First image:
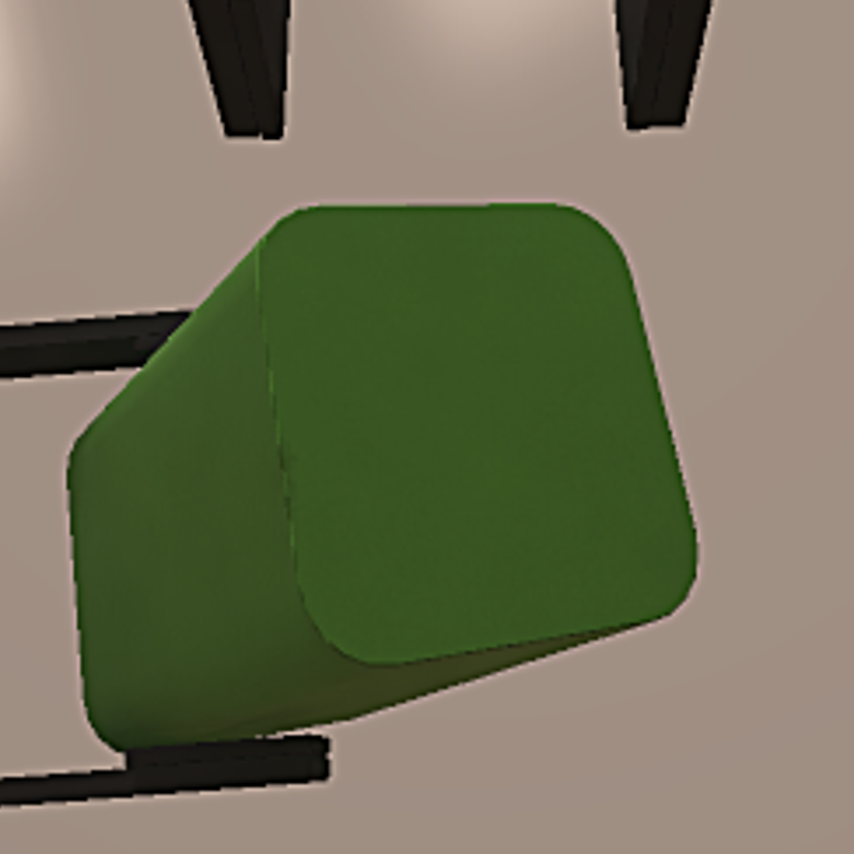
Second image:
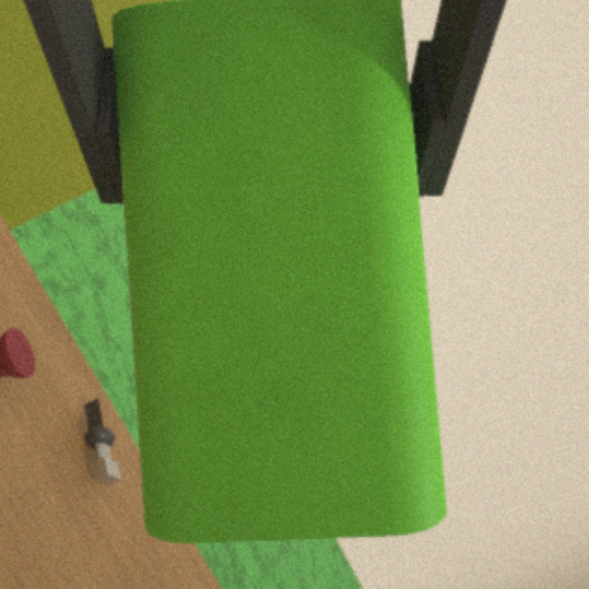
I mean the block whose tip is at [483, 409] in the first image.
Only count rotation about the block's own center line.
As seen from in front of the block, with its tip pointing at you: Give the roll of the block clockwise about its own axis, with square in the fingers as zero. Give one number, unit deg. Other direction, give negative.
-6.2
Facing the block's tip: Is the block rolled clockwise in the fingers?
no
